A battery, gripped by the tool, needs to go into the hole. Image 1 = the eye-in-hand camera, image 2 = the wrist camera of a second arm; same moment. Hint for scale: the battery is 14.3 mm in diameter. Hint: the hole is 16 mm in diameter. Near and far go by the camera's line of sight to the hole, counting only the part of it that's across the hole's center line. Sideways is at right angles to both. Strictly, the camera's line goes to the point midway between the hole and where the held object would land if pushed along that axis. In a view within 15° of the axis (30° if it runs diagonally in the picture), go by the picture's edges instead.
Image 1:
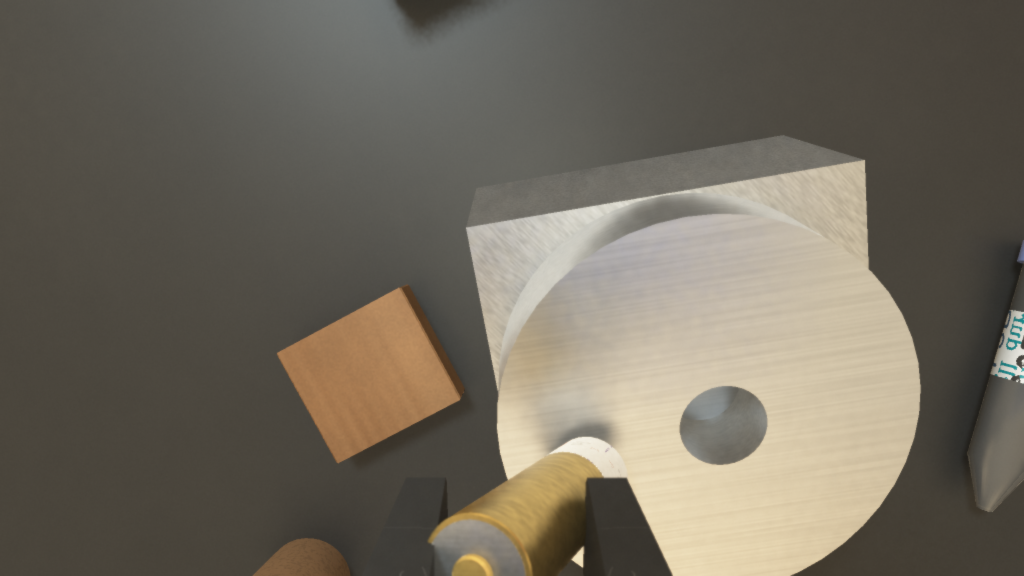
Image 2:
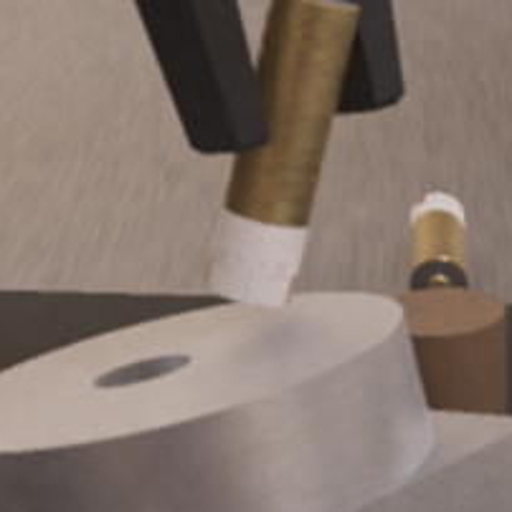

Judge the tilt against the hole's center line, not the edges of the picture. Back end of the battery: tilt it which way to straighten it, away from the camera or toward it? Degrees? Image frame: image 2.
Away from the camera, 7°
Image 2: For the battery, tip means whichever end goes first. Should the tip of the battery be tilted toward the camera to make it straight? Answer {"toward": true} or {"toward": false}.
{"toward": true}
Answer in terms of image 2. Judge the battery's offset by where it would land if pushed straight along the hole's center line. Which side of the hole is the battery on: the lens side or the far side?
the far side
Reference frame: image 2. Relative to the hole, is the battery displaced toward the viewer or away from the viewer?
Away from the viewer
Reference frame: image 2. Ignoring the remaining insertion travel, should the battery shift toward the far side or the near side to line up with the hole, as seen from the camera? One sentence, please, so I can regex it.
It should shift toward the near side.
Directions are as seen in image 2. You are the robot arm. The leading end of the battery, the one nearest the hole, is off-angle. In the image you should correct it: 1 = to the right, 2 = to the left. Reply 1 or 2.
1
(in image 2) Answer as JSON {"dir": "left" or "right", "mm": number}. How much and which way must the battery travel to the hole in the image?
{"dir": "left", "mm": 19}
